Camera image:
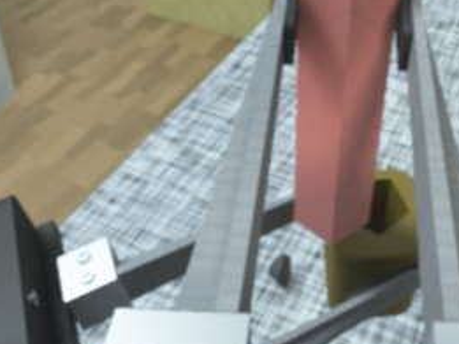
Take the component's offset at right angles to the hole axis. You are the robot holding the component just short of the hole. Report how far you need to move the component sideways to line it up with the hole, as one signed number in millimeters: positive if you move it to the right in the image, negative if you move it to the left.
+13.8 mm

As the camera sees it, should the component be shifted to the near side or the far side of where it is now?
the far side

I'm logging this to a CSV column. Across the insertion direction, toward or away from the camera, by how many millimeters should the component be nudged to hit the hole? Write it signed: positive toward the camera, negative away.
-14.8

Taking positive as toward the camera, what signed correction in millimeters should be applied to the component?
-14.8 mm

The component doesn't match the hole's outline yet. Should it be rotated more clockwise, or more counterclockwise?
It should be rotated more counterclockwise.

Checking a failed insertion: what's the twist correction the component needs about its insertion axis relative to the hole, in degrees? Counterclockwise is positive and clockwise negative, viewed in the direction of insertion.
4.9°

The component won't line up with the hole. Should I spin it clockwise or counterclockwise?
Spin it 4.9° counterclockwise.
